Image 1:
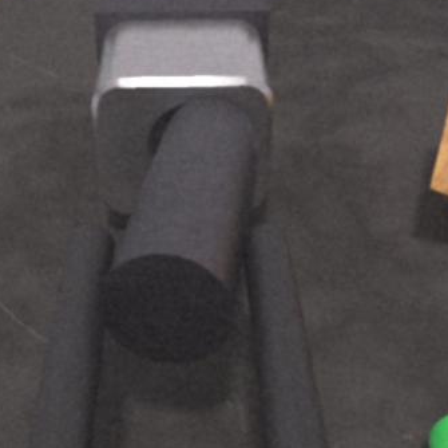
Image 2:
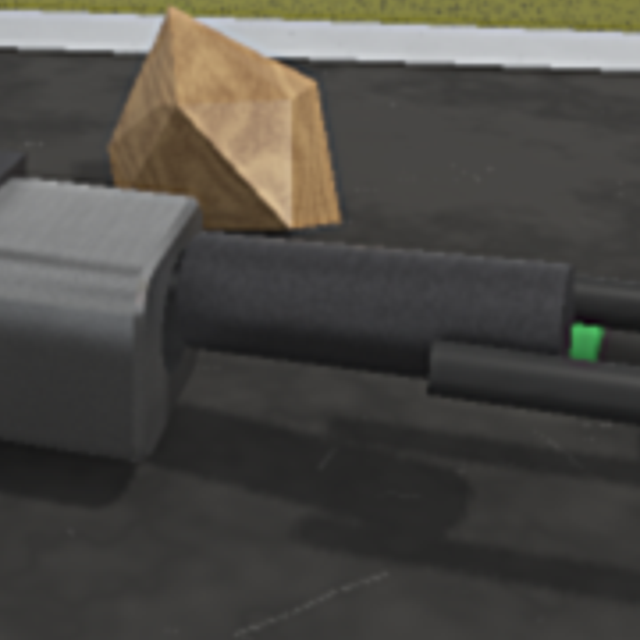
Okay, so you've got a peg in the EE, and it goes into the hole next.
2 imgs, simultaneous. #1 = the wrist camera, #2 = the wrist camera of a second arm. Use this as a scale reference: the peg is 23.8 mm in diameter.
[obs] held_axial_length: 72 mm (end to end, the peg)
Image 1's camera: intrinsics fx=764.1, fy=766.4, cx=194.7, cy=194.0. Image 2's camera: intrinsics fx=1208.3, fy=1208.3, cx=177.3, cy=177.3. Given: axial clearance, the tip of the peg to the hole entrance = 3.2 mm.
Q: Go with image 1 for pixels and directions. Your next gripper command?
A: Swing the peg's rear end 8.0 deg right and 5.8 deg away from the camera, pivoting on its leading end. Move the peg 4.1 mm left and 2.8 mm away from the camera. Then push it straight in.
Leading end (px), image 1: (210, 142)
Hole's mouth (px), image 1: (195, 146)
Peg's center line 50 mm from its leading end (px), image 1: (183, 245)
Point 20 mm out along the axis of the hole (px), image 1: (196, 188)
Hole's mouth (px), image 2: (179, 310)
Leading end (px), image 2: (199, 290)
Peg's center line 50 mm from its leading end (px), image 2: (446, 317)
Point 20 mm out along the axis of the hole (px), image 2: (276, 323)
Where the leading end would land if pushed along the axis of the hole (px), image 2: (184, 288)
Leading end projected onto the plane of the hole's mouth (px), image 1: (210, 136)
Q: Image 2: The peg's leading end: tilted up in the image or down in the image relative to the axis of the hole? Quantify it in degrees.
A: Down, 0.9 deg
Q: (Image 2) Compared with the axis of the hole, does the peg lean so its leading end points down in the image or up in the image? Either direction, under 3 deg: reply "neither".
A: neither
